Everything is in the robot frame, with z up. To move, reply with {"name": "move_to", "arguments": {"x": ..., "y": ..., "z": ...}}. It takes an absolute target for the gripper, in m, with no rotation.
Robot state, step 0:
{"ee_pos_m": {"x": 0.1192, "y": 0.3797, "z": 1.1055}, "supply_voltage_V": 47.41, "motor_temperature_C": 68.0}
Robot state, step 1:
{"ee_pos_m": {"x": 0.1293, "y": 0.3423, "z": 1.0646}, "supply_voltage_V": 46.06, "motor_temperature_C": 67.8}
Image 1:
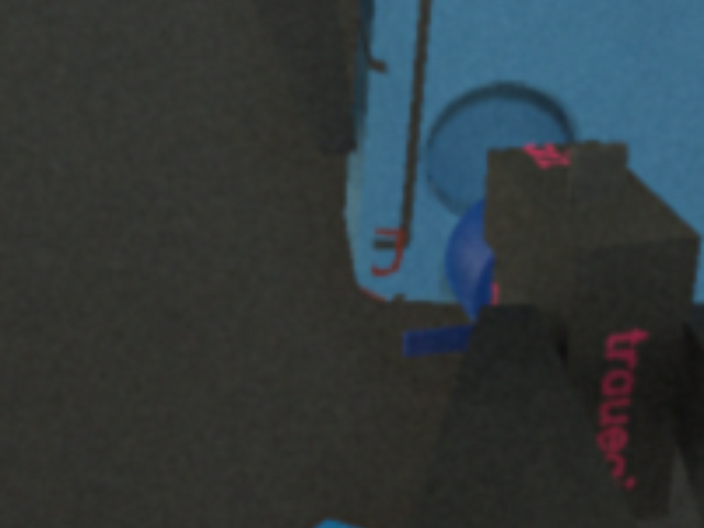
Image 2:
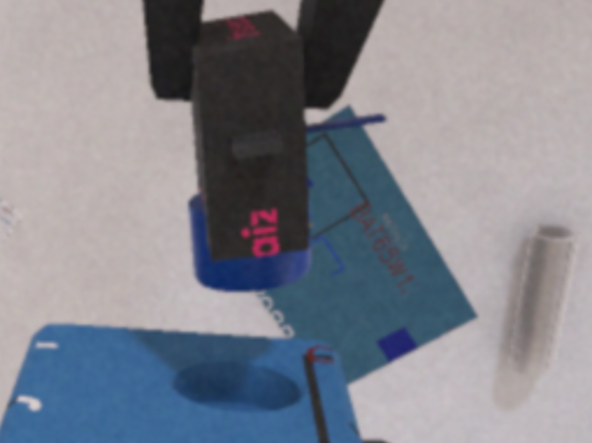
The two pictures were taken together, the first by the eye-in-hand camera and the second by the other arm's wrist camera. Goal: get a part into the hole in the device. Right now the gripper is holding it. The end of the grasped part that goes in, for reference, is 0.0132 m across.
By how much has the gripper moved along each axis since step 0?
{"x": 0.0101, "y": -0.0374, "z": -0.0409}

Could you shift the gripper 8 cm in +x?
{"name": "move_to", "arguments": {"x": 0.2093, "y": 0.3423, "z": 1.0646}}

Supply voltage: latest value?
46.06 V
